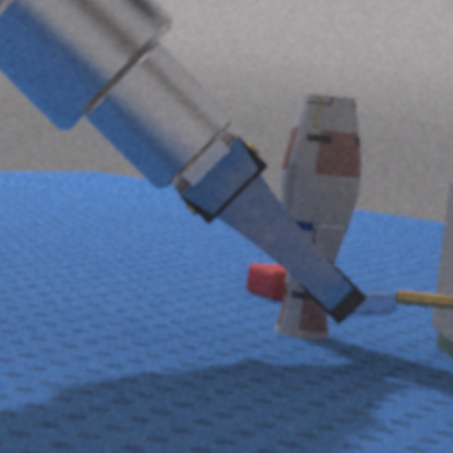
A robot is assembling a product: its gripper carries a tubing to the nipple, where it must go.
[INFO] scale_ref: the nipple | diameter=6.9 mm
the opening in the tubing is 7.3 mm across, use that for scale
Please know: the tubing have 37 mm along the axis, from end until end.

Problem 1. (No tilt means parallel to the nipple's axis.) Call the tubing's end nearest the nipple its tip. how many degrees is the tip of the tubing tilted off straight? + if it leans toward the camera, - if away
-33°

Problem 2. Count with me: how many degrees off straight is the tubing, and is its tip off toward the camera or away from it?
33 degrees, away from the camera.

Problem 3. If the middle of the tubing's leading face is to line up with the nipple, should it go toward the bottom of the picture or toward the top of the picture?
up

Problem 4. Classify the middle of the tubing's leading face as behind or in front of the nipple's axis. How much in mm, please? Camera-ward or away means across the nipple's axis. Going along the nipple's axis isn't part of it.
Unclear from this view: probably between 7.0 mm in front and 7.0 mm behind. A closer look or another angle would help.

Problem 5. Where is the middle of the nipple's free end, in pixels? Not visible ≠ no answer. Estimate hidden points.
(396, 296)

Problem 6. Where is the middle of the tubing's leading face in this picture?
(389, 304)

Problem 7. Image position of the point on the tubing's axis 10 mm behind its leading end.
(373, 304)

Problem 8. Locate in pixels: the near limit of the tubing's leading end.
(397, 304)

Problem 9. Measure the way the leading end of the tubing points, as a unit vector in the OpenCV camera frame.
[0.84, 0.04, 0.54]

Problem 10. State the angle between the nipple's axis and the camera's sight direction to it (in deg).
76

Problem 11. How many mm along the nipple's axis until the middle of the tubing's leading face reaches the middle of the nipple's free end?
2.6 mm

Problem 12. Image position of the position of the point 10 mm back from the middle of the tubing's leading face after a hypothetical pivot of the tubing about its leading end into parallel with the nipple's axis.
(366, 302)
